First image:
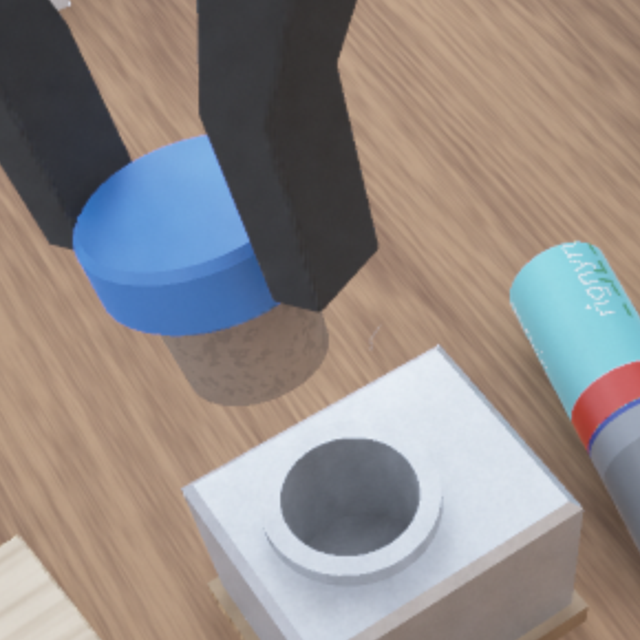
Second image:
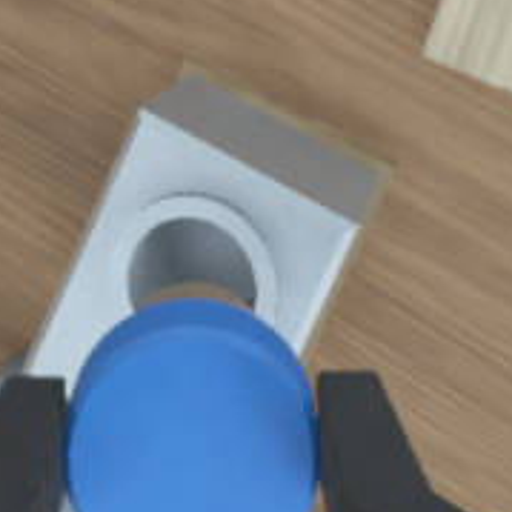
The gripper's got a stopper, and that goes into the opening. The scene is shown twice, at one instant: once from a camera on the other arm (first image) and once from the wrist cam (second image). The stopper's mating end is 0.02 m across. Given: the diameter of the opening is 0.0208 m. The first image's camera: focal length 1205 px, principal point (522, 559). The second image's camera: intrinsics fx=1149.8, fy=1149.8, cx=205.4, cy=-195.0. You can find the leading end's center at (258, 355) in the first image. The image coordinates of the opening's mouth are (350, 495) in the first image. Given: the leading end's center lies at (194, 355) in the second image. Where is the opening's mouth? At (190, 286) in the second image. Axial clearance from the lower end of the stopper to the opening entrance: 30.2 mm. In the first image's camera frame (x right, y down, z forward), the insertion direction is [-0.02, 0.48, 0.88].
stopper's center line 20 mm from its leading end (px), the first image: (200, 223)
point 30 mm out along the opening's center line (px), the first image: (325, 370)
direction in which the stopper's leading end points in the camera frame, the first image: [0.16, 0.62, 0.76]
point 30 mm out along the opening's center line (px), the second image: (130, 365)
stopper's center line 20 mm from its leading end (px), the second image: (191, 443)
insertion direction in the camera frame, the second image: [0.25, 0.06, 0.97]
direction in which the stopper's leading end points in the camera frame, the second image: [0.00, -0.01, 1.00]
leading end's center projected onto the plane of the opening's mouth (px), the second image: (245, 275)
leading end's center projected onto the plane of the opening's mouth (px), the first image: (293, 482)
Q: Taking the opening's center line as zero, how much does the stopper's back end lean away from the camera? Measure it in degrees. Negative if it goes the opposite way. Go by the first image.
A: 13
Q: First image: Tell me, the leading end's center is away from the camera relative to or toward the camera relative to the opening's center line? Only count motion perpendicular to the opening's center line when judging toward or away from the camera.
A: away
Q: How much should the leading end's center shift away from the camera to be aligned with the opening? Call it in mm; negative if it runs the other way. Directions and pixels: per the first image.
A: -4.4
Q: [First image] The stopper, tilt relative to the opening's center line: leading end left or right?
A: right
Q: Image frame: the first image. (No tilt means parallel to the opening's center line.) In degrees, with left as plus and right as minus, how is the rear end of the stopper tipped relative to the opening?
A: +7°
